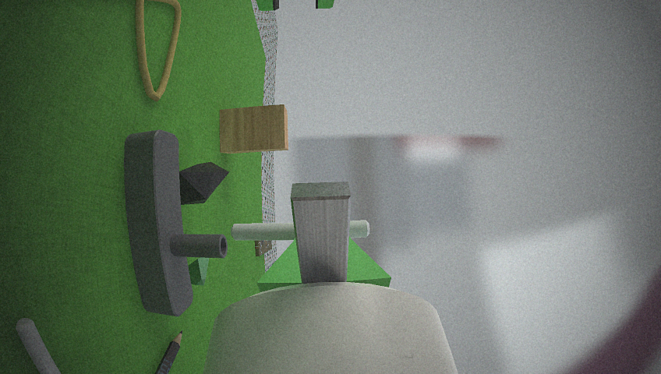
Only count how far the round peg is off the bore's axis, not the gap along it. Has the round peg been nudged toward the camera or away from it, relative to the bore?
Toward it
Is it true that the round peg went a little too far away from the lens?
No
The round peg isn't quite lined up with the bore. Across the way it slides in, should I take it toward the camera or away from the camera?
away
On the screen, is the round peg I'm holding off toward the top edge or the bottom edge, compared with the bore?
top
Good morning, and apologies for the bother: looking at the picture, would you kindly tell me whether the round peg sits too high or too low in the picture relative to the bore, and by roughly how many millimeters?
Too high, by 8 mm
